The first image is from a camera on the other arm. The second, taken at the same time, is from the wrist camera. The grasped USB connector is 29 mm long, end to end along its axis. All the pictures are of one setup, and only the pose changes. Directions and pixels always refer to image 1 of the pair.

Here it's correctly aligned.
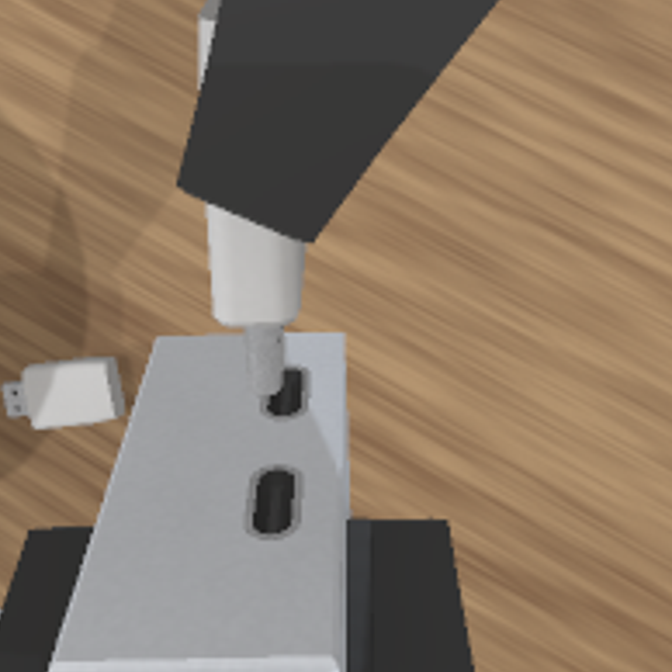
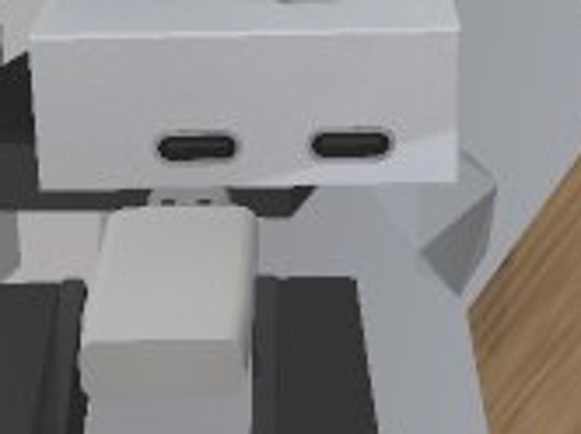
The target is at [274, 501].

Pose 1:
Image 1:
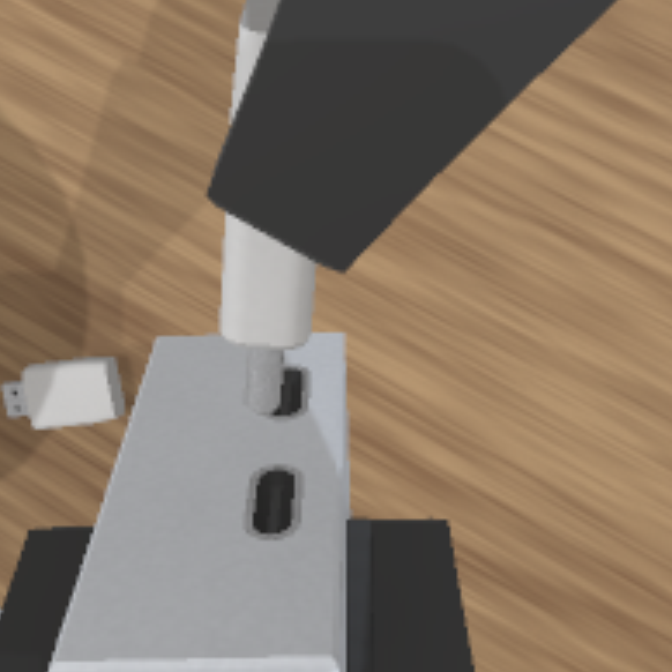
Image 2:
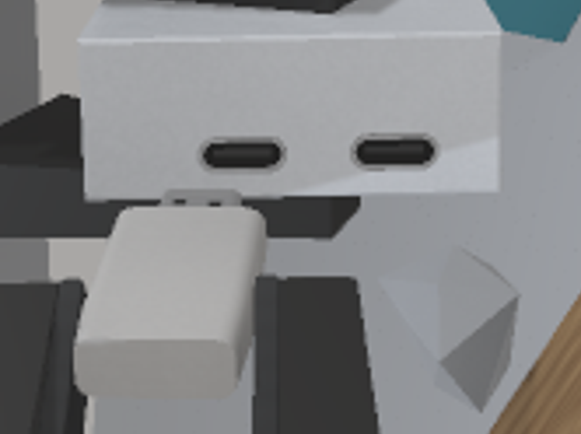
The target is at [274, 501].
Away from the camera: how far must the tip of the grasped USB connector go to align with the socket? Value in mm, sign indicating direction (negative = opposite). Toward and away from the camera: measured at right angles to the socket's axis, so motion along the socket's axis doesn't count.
4
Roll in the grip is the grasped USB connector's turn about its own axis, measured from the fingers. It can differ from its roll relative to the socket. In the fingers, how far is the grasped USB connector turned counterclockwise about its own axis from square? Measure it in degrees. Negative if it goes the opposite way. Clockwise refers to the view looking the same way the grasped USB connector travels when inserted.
0.4
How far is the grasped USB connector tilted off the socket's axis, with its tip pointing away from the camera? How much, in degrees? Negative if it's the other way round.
4.4
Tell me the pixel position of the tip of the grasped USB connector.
[264, 383]
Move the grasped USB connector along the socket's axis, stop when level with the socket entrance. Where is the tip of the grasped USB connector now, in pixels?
[272, 528]

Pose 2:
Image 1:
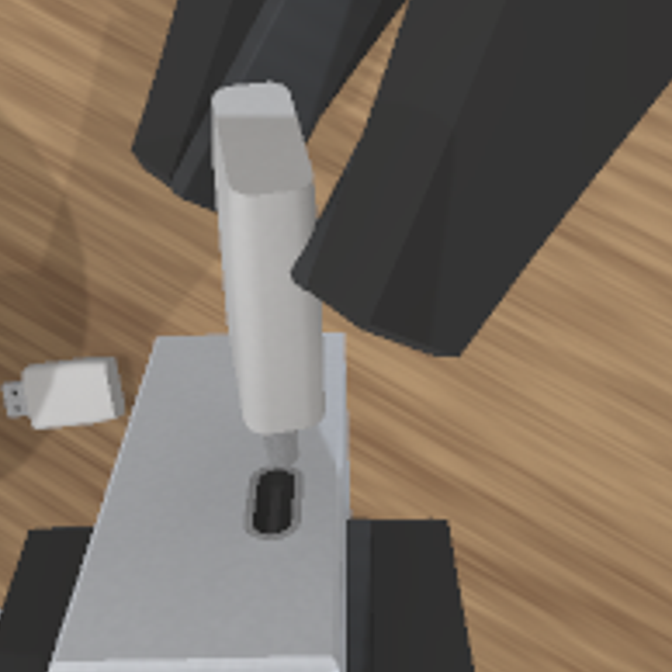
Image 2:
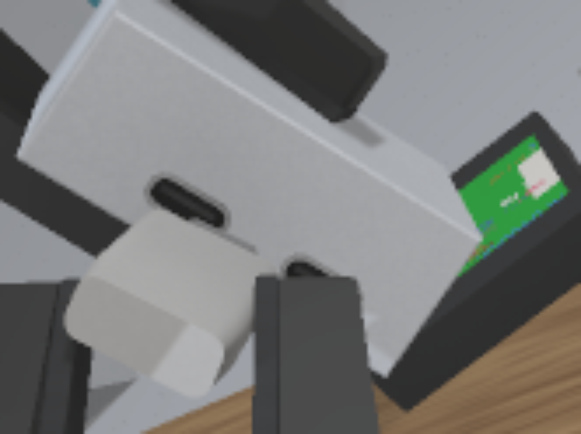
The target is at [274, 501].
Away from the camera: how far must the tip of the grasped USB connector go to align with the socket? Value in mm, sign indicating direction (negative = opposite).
-4
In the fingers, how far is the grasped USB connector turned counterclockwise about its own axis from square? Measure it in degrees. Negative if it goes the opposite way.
-24.5
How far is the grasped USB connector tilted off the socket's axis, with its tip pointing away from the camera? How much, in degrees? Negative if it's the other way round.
16.5
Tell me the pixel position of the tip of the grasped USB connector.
[278, 429]
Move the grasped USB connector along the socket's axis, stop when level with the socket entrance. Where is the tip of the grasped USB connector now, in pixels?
[280, 470]

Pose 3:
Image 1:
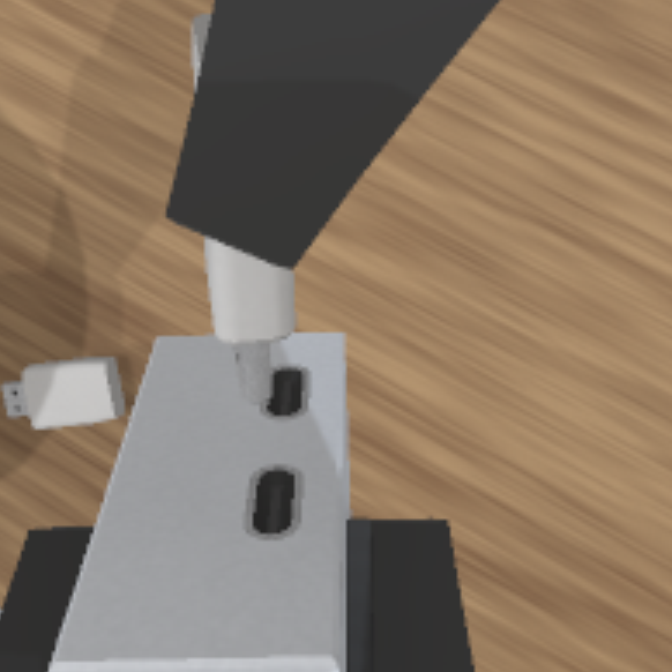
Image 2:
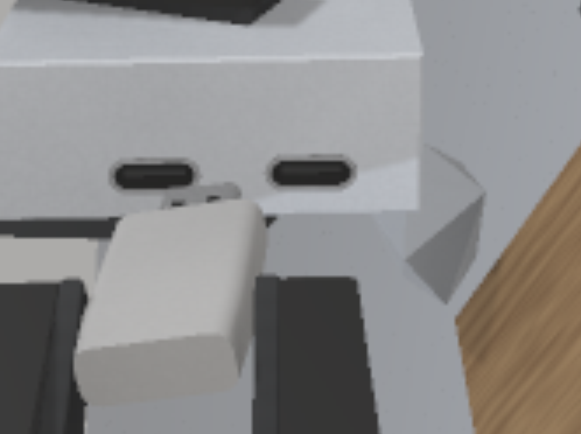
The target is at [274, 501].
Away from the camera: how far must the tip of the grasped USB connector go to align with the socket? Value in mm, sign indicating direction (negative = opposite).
-6
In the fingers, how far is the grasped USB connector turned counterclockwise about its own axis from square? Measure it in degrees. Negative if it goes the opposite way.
9.6
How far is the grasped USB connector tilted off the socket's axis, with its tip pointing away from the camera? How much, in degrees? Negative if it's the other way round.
3.7
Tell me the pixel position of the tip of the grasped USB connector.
[253, 376]
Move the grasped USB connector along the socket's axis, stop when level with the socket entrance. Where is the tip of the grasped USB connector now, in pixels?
[258, 460]

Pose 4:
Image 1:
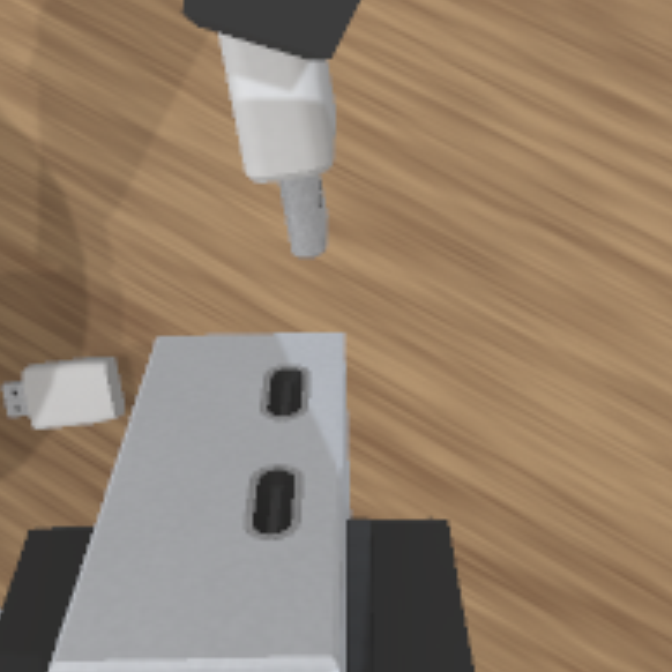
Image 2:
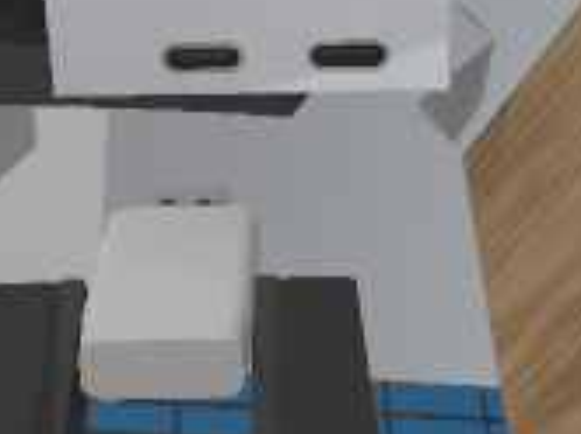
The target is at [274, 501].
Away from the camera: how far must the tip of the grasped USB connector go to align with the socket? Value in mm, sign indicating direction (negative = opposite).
0
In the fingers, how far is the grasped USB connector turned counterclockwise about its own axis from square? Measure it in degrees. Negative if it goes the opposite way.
0.0
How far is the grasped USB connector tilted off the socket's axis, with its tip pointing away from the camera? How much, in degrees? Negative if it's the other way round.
-0.9
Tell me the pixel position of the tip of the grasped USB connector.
[311, 237]
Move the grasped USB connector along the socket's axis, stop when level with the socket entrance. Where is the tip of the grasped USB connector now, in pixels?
[322, 499]

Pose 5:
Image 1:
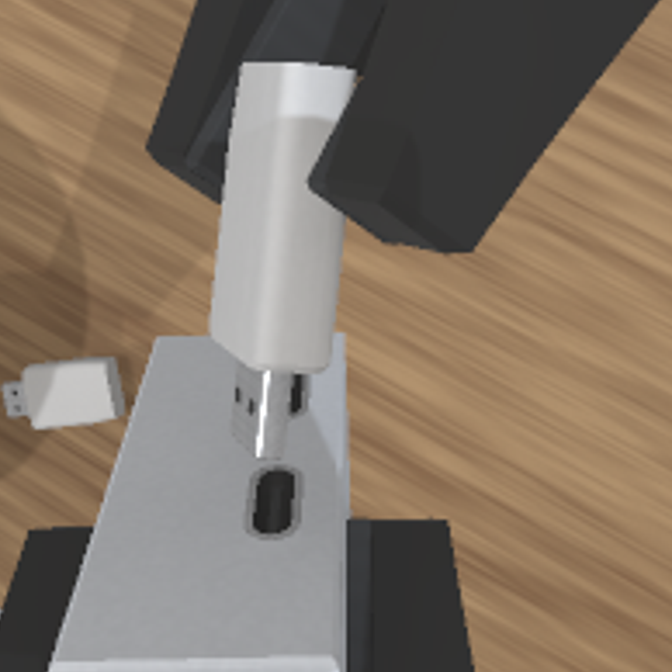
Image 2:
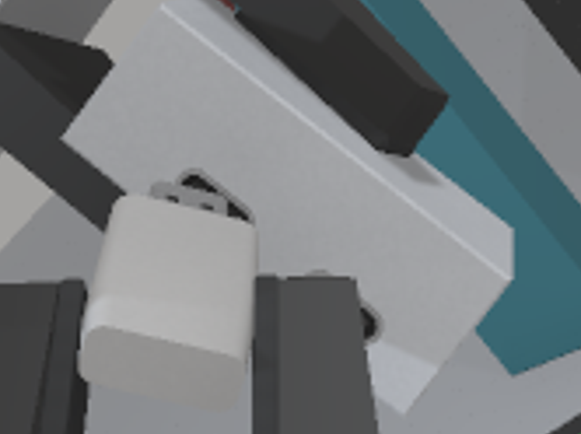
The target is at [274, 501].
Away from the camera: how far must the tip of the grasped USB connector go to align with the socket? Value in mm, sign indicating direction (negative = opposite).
2
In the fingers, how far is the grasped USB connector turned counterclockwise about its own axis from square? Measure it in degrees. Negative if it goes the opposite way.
-16.5
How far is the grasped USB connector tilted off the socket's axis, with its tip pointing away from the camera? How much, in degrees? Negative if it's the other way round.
-16.6
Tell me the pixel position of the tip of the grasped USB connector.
[255, 446]
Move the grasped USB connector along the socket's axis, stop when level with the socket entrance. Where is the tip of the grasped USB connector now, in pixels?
[260, 518]
